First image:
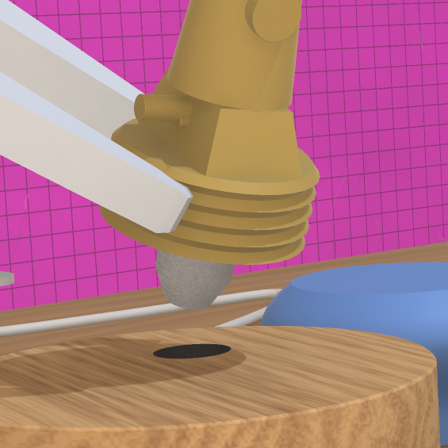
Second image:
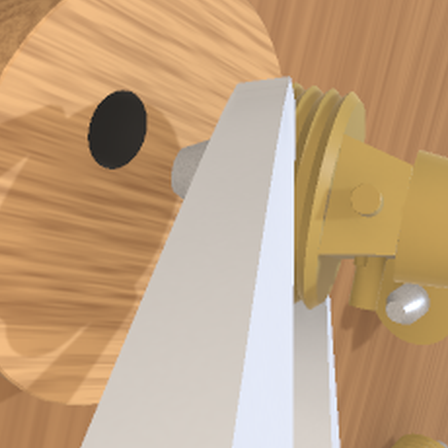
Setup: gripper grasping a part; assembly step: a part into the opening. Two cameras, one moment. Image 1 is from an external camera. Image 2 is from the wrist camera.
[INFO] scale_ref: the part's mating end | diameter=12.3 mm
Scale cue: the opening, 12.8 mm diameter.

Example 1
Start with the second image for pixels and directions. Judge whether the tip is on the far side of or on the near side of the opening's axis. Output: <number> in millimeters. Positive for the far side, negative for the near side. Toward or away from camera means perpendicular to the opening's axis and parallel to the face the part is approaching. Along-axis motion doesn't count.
+6.0
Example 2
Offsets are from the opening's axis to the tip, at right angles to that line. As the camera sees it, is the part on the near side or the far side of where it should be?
the far side
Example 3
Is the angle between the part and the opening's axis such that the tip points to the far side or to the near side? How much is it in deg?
19° to the near side
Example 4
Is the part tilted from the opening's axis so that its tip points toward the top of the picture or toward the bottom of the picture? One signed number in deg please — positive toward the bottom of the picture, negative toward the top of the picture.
+6
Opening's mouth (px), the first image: (192, 351)
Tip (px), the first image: (187, 300)
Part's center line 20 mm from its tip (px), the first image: (210, 183)
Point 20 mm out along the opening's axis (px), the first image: (185, 230)
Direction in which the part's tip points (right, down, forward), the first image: [-0.22, 0.92, 0.32]
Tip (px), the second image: (180, 170)
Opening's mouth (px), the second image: (118, 130)
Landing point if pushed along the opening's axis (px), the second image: (137, 156)
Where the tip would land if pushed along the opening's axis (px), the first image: (191, 358)
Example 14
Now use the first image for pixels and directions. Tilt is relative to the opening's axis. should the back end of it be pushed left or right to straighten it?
left
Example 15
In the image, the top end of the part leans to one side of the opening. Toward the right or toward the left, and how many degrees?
Toward the right, 13°
